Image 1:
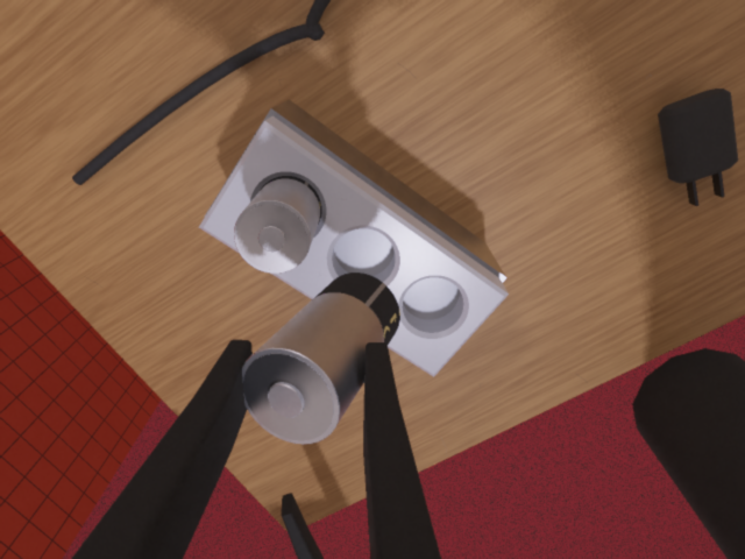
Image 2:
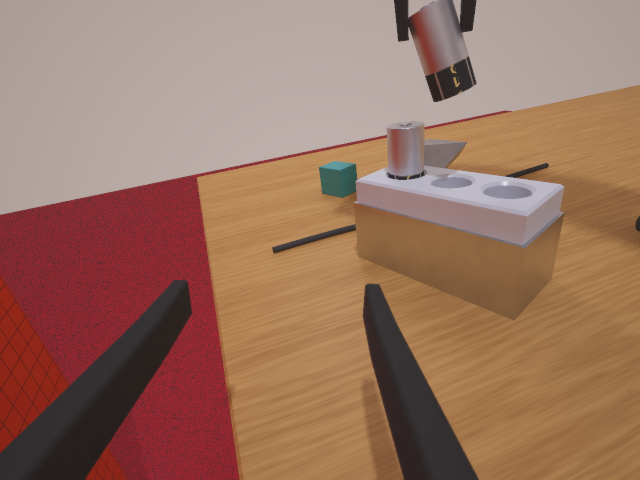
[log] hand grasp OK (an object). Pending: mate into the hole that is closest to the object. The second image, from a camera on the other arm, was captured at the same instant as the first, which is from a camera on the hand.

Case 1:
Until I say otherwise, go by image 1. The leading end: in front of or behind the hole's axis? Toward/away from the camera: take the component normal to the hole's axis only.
In front
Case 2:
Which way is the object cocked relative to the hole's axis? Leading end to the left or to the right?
Right
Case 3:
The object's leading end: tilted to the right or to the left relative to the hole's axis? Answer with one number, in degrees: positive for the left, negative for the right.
-19
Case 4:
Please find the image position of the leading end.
(361, 310)
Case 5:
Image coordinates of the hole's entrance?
(363, 260)
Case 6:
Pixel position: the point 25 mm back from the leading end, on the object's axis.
(329, 347)
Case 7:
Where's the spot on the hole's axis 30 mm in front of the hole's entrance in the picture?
(362, 290)
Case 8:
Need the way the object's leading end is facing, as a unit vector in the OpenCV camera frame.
[0.32, -0.36, 0.88]
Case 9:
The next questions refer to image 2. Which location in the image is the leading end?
(454, 93)
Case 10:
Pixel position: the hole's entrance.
(451, 180)
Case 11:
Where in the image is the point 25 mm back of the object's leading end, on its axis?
(441, 51)
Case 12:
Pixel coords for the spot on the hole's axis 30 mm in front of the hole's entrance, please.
(453, 135)
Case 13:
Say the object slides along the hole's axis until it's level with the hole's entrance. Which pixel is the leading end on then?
(451, 178)
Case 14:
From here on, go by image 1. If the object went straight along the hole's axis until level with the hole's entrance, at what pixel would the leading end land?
(364, 251)
